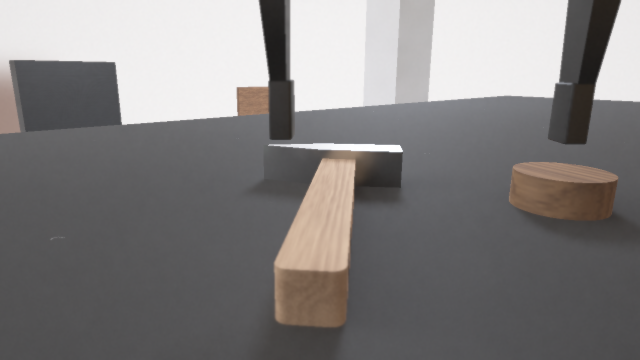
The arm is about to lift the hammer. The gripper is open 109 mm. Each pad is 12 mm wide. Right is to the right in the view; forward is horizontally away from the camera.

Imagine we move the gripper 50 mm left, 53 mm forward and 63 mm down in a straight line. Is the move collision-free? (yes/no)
no
